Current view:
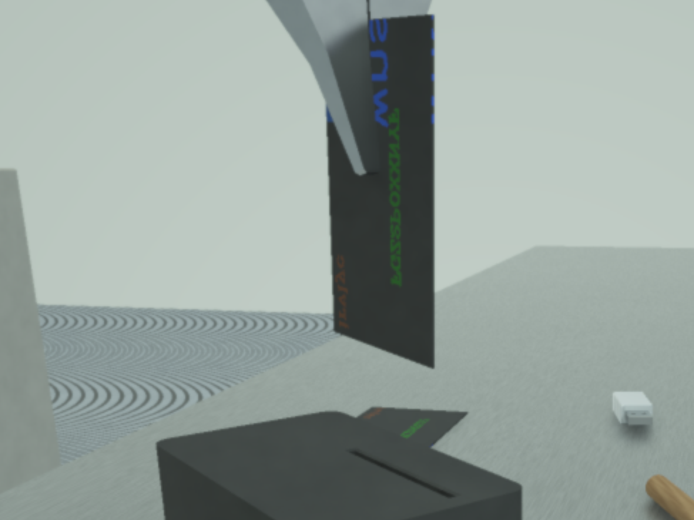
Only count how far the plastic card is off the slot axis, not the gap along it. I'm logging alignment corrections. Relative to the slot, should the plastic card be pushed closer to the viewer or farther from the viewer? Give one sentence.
It should be pushed closer to the viewer.
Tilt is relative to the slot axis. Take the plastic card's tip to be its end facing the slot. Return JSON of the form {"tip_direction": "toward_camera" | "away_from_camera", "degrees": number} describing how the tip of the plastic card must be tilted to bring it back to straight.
{"tip_direction": "toward_camera", "degrees": 2}
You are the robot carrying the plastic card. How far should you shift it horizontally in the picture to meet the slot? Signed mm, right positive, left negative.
+3.7 mm
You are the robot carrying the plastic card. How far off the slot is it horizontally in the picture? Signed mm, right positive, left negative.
-3.7 mm
